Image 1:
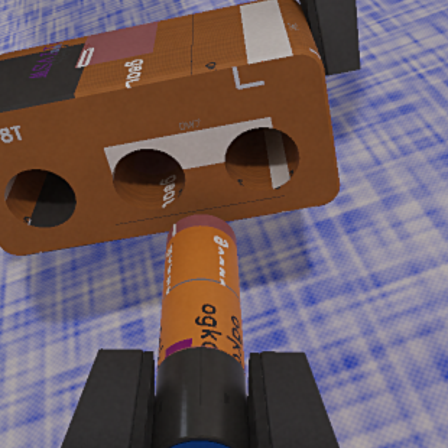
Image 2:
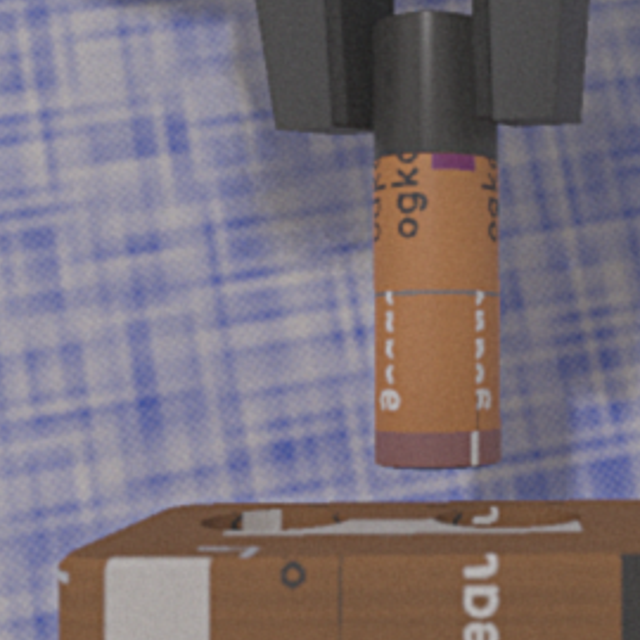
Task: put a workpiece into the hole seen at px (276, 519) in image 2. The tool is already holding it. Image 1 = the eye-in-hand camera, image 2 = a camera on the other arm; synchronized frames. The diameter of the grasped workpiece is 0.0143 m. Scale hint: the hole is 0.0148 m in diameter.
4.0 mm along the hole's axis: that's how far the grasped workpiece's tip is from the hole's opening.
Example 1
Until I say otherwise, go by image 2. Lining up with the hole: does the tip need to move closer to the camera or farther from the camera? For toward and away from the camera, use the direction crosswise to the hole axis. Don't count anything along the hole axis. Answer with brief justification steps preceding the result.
Image 2: tip at (438, 464), hole at (276, 519)
Image 1: tip at (201, 241), hole at (261, 159)
Let g be the gap along the axis, d the offset away from image 2's camera, and s the offset to the right in image 2
s ≈ 17.0 mm
In image 2 it looks 5.5 mm out along the axis: 0.99 g + 0.14 d - 0.01 s = 5.5
In image 1 it looks 14.9 mm out along the axis: 0.54 g + 0.83 d + 0.15 s = 14.9
Solving: g = 4.0 mm, d = 12.3 mm
Final answer: Closer
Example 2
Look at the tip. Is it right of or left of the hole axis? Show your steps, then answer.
Tip at (438, 464), hole at (276, 519)
Gap along the axis ≈ 4.0 mm
Pushed straight in, it lands at (438, 499)
Its miss has a component of 161.1 px right
Scale that way ≈ 9.47 px/mm
Offset = 161.1 / 9.47 = 17.0 mm
Final answer: Right
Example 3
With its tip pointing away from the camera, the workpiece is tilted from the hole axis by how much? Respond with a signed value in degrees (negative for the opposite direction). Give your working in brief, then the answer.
If it were straight, the workpiece would be seen about 85° from end-on
It's seen about 85° from end-on
Its back end leans 85 - 85 = 0°
Final answer: 0
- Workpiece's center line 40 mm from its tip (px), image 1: (200, 408)
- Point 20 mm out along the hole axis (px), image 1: (270, 222)
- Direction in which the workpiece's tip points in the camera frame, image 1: [0.02, -0.49, 0.87]
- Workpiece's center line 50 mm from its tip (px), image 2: (435, 28)
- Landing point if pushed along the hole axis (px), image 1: (201, 228)
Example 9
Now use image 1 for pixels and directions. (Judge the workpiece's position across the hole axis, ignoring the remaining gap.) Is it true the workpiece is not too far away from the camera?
No
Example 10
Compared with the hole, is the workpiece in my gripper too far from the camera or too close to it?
It's too far from the camera.
